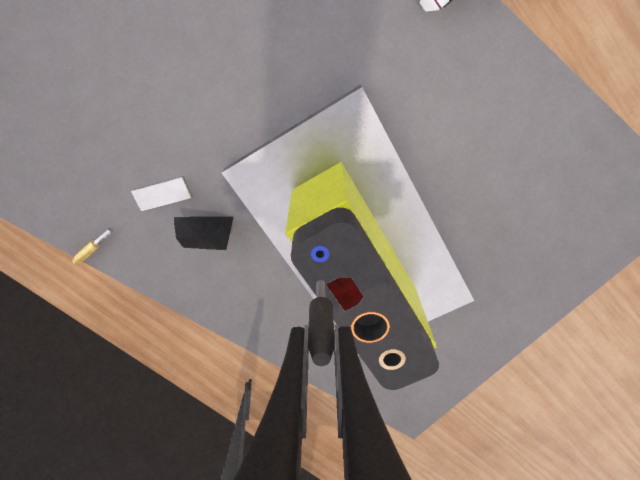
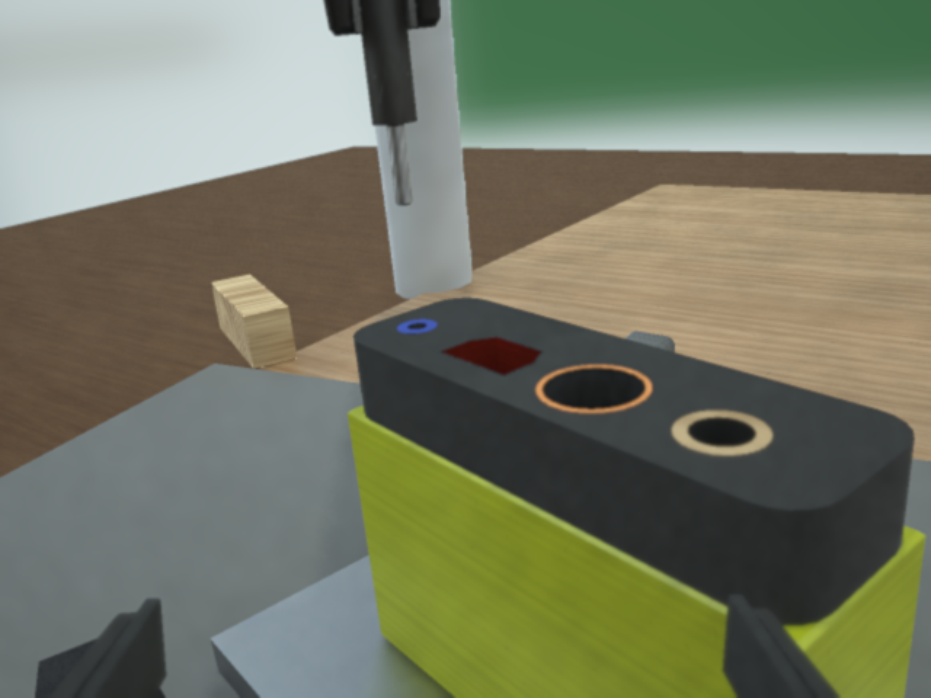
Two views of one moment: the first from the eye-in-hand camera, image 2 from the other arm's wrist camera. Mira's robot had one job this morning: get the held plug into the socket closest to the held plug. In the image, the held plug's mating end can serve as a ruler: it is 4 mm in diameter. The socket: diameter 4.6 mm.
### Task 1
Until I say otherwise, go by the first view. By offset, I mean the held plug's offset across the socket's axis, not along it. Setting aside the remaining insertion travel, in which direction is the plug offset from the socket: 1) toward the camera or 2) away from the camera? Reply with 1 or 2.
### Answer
1

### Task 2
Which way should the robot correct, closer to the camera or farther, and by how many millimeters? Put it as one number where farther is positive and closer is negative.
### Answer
+1.0 mm
